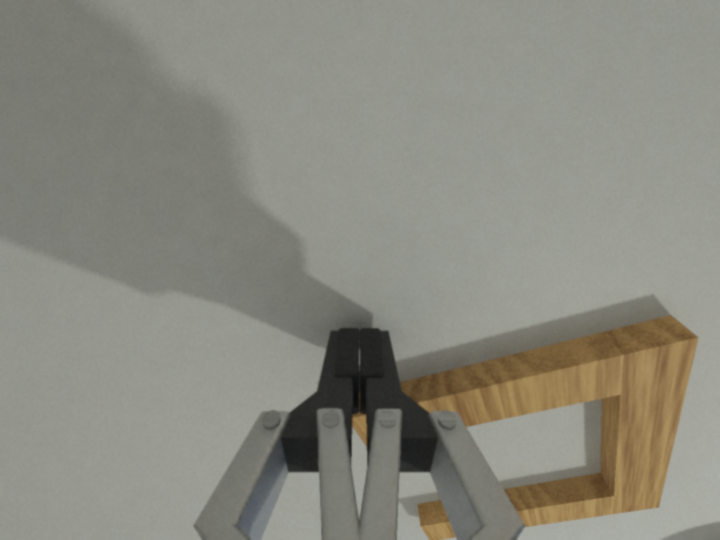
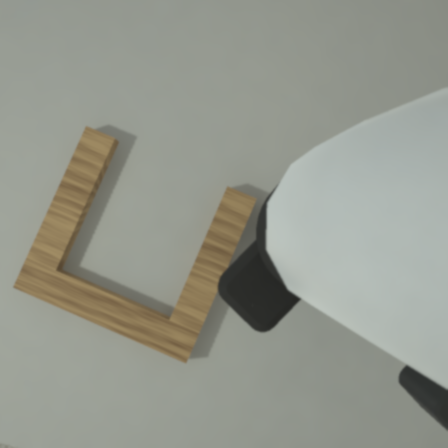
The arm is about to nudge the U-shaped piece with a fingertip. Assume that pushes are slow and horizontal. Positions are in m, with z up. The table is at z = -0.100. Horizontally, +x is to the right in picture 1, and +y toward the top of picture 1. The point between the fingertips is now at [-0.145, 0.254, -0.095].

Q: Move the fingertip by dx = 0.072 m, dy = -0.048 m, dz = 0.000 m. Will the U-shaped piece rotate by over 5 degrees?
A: No

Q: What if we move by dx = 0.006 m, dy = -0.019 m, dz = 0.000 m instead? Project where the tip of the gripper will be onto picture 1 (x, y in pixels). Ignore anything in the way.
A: [374, 381]
